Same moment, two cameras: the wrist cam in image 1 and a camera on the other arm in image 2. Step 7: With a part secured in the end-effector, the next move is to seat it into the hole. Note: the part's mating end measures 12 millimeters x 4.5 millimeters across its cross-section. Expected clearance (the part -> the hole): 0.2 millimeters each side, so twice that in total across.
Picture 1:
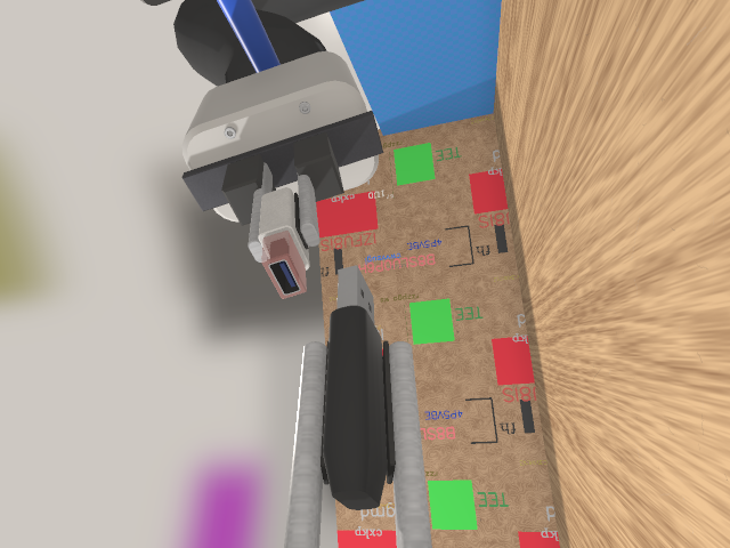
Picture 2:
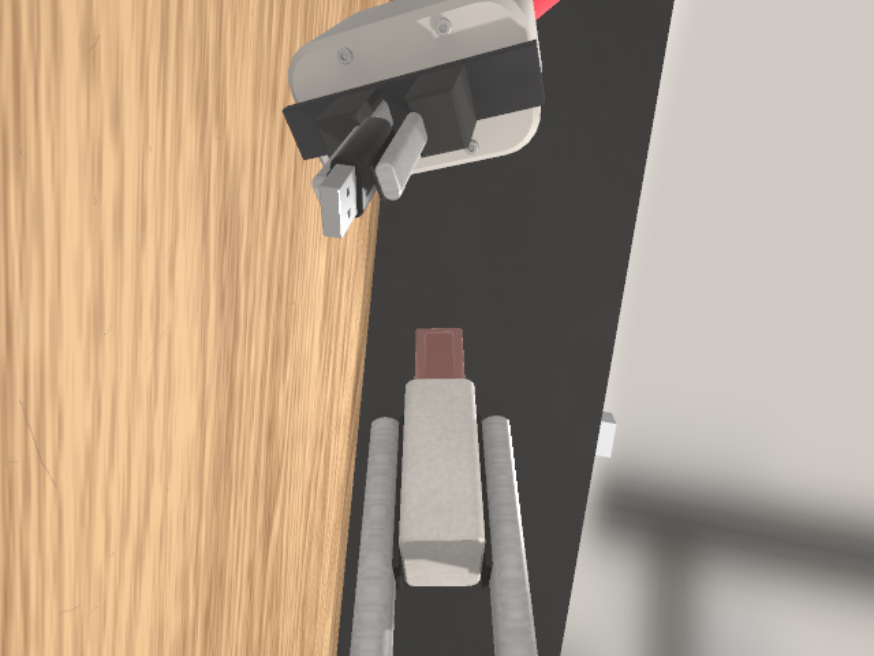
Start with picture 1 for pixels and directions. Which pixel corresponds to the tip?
(356,283)
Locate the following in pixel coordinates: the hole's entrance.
(284,277)
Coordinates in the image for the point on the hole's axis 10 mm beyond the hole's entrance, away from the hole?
(284,299)
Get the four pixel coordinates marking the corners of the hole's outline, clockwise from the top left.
(269,265), (284,260), (299,290), (285,294)
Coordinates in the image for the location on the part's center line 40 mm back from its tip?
(356,463)
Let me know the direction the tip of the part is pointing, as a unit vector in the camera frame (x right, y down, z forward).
[-0.01, -0.73, 0.68]
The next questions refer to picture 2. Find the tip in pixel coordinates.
(330,213)
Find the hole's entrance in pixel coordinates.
(439,355)
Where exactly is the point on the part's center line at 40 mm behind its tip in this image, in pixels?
(376,144)
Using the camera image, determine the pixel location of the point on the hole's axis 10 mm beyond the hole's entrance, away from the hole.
(438,318)
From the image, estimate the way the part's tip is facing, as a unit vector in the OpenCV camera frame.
[-0.16, 0.64, -0.75]
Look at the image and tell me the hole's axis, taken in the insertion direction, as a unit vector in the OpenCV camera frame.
[0.01, 0.72, -0.69]
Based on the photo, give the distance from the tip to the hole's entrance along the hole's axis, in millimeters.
28.7 mm
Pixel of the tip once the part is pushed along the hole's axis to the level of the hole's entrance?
(308,306)
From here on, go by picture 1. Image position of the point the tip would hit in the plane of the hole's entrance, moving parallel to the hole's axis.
(343,218)
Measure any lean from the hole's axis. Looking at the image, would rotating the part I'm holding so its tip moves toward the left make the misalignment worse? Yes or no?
No
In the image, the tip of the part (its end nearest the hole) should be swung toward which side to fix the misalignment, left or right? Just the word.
left
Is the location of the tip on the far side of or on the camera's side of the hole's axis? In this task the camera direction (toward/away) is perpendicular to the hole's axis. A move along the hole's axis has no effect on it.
Camera's side
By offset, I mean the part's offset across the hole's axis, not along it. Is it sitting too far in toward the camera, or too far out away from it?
Too far in toward the camera
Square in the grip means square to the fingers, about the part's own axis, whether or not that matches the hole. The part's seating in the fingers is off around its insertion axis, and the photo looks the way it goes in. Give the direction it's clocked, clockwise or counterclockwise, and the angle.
counterclockwise, 19°
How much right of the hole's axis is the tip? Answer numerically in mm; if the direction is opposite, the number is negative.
+18.5
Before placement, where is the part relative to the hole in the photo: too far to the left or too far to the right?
It's too far to the right.
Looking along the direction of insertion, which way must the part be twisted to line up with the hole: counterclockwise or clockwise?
clockwise
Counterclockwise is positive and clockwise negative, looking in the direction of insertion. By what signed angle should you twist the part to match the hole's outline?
-4°
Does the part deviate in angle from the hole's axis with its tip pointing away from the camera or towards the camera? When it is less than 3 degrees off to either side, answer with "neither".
Towards
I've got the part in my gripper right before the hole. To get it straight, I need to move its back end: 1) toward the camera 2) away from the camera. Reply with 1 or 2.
1
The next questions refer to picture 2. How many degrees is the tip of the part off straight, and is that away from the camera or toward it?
5°, toward the camera
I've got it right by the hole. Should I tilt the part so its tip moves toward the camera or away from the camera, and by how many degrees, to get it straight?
Tip away from the camera, 5°
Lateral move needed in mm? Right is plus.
24.9 mm
